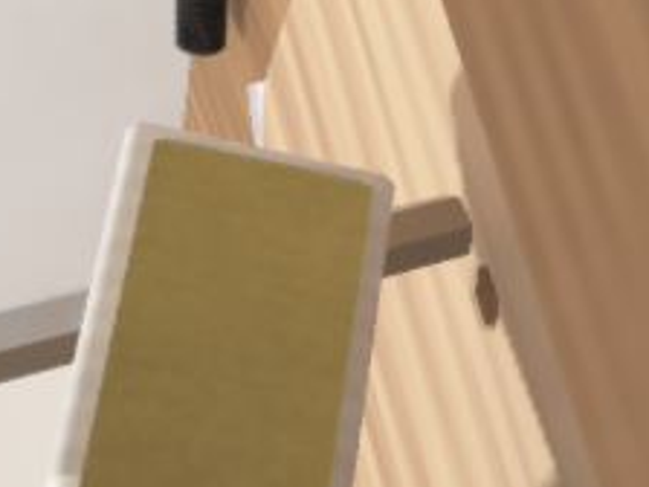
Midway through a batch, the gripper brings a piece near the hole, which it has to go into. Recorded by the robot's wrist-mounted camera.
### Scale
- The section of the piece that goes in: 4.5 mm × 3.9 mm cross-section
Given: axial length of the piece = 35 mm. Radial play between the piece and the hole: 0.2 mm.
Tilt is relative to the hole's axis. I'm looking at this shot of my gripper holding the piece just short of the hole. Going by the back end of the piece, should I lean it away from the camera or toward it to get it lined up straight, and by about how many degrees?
Away from the camera, 2.4°
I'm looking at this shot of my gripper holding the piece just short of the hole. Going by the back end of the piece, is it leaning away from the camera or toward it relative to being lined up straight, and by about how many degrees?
Toward the camera, 2.4°
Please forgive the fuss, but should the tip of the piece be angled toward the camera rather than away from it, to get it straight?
Yes
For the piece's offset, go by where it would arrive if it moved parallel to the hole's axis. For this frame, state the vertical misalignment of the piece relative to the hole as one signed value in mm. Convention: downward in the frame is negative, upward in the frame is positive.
+5 mm
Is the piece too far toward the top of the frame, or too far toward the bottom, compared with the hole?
Too far toward the top
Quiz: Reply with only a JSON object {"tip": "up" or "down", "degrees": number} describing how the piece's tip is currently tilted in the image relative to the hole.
{"tip": "up", "degrees": 6.0}
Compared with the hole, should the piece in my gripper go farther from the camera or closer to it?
It should go farther from the camera.
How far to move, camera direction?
5 mm away from the camera.
